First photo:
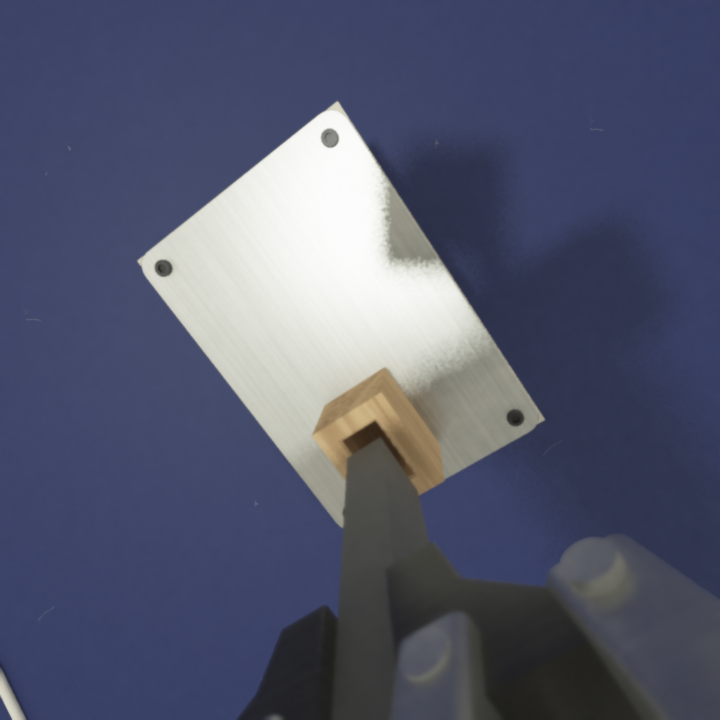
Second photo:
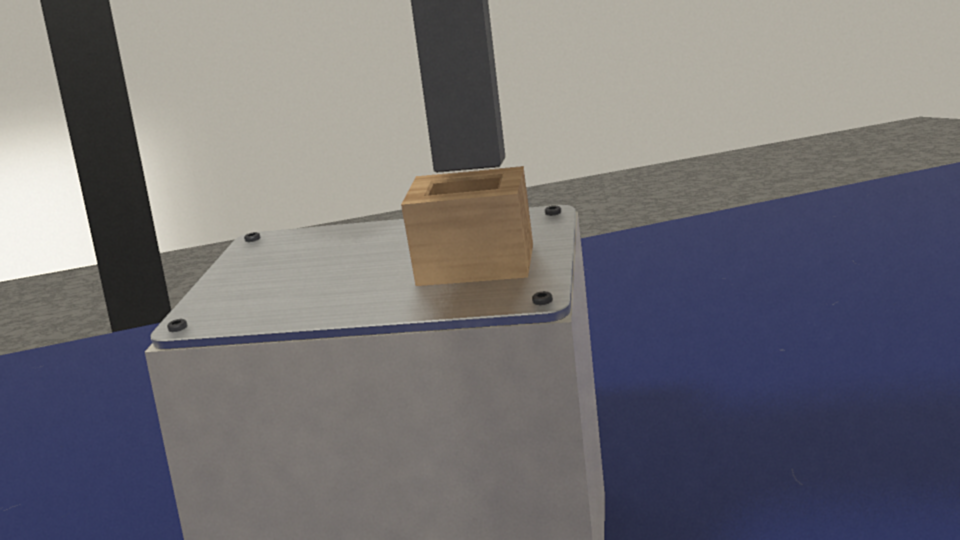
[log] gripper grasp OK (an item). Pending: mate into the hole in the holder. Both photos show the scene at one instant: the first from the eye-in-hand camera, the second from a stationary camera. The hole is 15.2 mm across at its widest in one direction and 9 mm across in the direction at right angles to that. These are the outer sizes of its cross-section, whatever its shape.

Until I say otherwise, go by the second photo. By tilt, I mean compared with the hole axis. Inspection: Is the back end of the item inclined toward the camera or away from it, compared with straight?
The back end is inclined 6° away from the camera.
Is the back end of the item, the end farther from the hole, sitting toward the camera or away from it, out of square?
Away from it
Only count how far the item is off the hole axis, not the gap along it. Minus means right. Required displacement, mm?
2 mm
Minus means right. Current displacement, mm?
-2 mm
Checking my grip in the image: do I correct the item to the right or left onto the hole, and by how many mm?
Left, 2 mm
